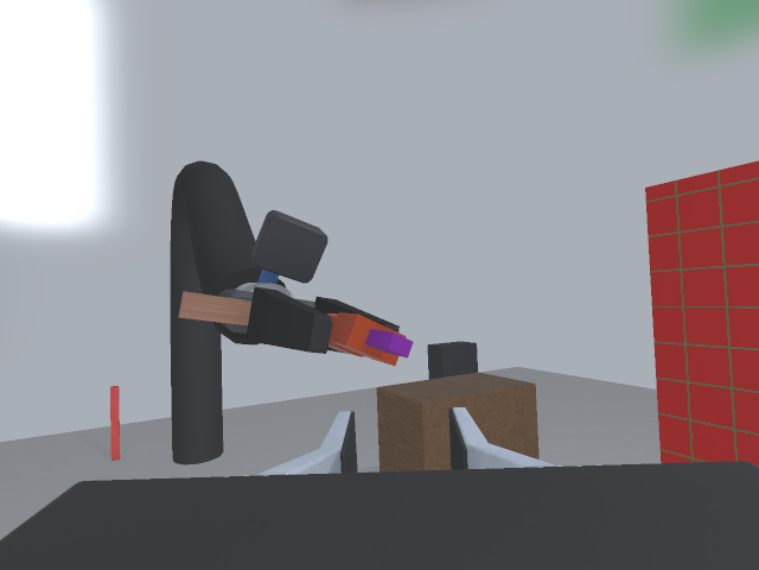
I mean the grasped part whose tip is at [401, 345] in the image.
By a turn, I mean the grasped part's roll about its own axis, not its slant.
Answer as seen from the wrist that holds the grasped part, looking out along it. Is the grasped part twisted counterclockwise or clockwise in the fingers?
Counterclockwise
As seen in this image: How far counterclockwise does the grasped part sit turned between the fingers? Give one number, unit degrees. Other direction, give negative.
-15.1
